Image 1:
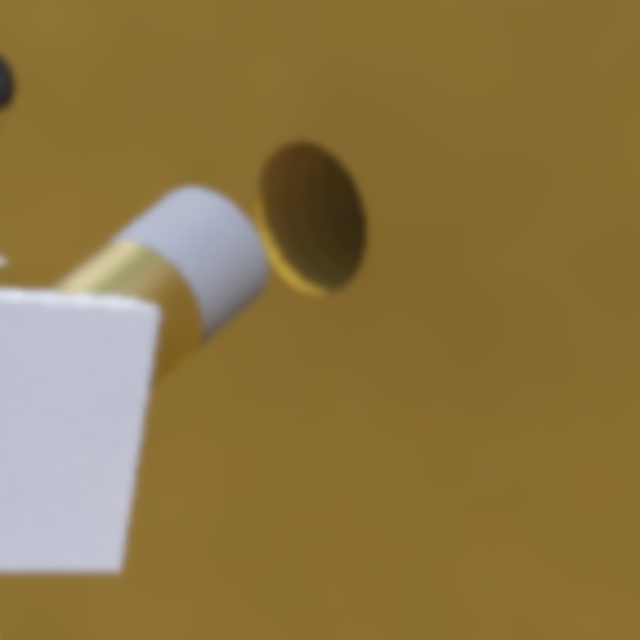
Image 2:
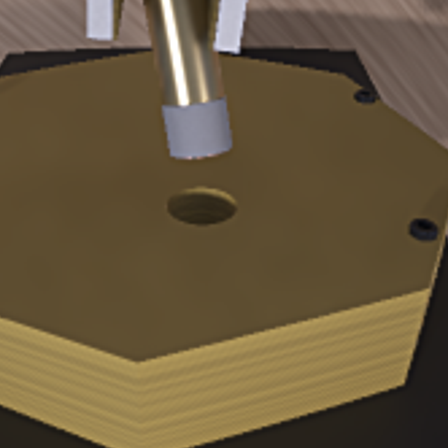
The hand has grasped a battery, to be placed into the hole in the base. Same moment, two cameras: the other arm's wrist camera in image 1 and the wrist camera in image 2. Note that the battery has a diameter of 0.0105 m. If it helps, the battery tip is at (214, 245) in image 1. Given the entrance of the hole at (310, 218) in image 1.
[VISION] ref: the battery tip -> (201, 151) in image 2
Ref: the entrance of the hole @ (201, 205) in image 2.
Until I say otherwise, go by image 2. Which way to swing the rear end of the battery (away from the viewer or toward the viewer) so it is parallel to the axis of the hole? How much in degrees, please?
toward, 16°
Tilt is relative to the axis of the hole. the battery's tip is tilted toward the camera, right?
yes
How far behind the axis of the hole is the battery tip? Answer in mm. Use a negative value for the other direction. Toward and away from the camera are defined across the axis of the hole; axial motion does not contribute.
0.1
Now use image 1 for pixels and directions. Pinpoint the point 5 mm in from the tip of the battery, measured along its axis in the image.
(176, 277)
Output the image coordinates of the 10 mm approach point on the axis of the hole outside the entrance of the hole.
(219, 243)
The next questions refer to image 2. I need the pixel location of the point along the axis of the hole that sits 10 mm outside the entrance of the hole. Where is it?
(201, 154)
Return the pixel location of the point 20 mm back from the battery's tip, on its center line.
(181, 33)
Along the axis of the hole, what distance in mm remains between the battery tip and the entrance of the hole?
10.5 mm
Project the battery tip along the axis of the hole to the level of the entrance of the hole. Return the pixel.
(201, 205)
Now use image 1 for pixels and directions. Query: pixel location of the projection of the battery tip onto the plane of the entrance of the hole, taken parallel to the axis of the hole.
(310, 219)
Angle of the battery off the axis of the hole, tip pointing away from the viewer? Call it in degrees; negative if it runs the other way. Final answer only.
2
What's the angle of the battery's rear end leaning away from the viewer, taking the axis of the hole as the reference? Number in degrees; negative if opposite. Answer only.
-2
